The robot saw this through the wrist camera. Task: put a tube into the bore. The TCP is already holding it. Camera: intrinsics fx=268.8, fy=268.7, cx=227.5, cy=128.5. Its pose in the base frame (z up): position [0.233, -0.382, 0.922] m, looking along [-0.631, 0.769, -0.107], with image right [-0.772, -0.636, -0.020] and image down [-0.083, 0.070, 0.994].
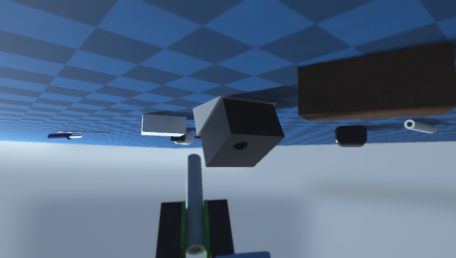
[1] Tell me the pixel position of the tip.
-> [193, 159]
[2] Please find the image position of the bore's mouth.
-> [240, 146]
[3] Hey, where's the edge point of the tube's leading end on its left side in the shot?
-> [186, 160]
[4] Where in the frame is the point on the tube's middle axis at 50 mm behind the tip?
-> [195, 246]
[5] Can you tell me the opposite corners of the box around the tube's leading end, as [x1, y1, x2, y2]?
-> [186, 153, 201, 164]
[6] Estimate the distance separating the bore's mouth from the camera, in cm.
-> 15.1 cm
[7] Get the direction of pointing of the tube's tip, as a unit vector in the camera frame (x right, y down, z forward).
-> [-0.11, -0.59, 0.80]
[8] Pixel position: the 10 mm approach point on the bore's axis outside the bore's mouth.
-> [244, 162]
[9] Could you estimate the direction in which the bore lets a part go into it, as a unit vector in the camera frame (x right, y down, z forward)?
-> [-0.19, -0.83, 0.52]
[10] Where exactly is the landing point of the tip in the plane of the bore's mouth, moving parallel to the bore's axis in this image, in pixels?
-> [193, 152]
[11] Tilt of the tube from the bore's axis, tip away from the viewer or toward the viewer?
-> Away
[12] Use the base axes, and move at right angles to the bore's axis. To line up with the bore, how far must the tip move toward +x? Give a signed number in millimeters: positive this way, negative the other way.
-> -22.7
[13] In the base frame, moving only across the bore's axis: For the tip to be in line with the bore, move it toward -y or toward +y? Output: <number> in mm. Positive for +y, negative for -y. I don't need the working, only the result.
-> -13.6
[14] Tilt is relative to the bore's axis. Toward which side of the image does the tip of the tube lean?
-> Right
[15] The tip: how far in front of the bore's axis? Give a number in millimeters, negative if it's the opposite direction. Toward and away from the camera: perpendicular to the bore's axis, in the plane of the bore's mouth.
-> 3.4
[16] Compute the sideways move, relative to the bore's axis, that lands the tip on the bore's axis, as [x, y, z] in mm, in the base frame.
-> [-22.7, -13.6, -4.4]
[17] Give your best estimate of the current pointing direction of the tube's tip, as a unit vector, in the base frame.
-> [-0.37, 0.64, -0.67]
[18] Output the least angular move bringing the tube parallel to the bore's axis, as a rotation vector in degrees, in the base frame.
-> [-15, -15, -6]
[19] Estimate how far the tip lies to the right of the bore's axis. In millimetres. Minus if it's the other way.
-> -26.6
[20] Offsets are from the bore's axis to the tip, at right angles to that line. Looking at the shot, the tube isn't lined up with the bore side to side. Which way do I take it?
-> Right
